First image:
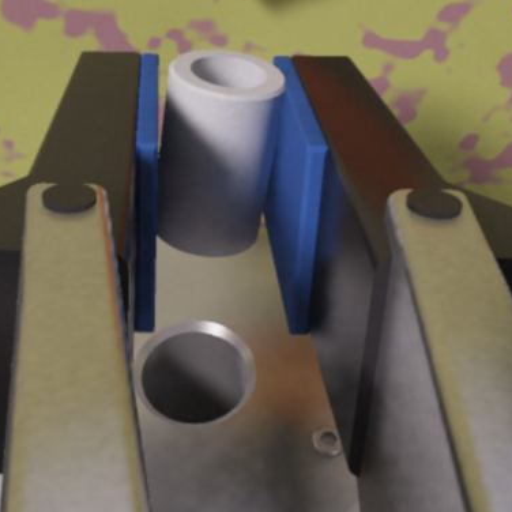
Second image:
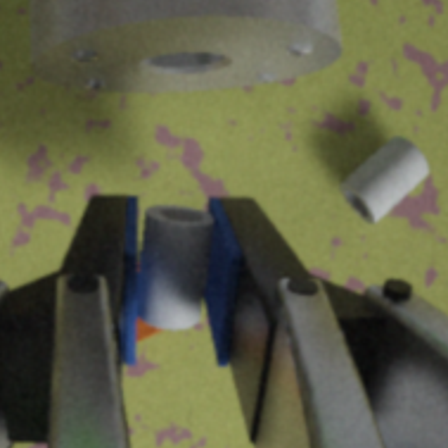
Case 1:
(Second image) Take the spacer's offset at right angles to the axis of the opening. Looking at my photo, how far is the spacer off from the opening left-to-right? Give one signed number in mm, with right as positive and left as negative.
-2.7 mm
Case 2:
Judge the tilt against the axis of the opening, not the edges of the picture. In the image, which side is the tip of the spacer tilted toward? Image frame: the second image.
Right
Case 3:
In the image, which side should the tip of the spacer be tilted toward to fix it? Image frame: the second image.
Left
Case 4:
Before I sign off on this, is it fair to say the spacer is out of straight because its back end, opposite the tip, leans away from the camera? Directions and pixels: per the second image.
Yes
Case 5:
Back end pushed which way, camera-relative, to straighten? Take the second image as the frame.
Toward the camera.
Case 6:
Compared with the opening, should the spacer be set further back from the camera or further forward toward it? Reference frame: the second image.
Further forward
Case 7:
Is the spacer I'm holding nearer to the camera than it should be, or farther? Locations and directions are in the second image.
It's farther than it should be.
